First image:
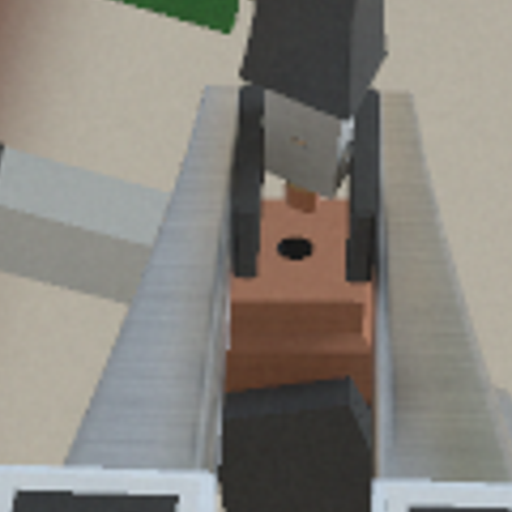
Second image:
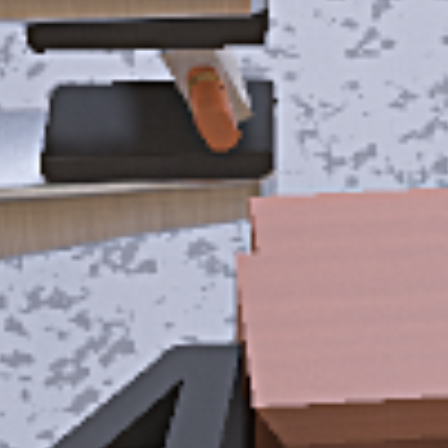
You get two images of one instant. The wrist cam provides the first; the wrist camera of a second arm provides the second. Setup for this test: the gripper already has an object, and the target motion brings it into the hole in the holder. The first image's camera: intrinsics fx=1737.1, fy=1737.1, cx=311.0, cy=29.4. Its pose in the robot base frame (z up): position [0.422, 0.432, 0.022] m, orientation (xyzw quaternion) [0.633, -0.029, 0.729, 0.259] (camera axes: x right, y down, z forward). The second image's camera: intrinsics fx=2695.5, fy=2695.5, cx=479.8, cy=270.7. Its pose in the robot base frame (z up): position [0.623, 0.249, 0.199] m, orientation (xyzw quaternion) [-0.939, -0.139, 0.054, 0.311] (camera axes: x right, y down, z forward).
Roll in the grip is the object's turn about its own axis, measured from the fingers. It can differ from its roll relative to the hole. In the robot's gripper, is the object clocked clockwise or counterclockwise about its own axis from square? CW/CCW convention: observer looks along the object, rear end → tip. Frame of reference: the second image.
Clockwise
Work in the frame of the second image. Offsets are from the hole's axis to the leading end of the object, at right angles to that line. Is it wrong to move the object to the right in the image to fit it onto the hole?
No
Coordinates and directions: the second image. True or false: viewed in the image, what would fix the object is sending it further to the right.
True
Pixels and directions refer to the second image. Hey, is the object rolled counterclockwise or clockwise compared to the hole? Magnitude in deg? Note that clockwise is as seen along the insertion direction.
25 degrees clockwise
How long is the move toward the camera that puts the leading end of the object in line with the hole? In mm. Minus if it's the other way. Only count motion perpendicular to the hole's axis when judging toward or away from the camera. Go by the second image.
-1.1
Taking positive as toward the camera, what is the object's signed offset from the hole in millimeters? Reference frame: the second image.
+1.1 mm
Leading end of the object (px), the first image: (301,201)
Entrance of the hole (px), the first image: (295,248)
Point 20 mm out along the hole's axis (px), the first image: (299,138)
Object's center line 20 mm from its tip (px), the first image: (311,86)
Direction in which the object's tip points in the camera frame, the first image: [-0.05, 0.59, 0.80]
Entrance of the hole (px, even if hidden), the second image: (360,293)
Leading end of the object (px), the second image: (218,129)
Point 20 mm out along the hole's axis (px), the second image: (327,123)
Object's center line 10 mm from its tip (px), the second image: (198,53)
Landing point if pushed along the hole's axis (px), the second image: (240,297)
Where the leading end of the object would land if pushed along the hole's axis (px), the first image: (297,306)
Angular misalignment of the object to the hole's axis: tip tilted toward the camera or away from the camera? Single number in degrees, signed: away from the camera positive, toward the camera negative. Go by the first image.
4
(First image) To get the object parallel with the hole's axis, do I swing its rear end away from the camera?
Yes
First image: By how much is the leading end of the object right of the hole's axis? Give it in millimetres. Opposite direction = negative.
0.5
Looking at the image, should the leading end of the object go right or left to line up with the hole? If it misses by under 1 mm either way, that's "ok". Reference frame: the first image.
ok
